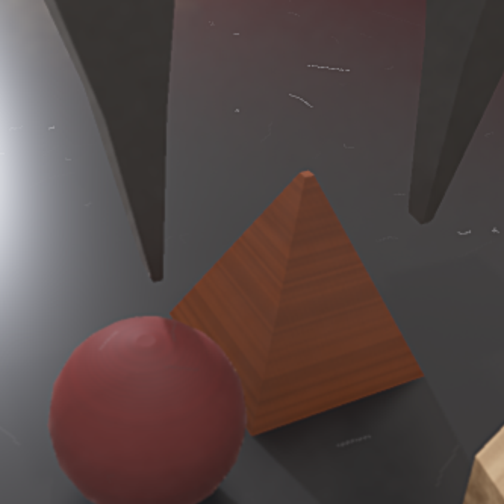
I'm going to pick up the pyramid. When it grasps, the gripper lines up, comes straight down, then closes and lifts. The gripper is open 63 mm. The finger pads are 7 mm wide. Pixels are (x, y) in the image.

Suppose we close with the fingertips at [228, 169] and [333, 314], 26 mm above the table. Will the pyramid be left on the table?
No.
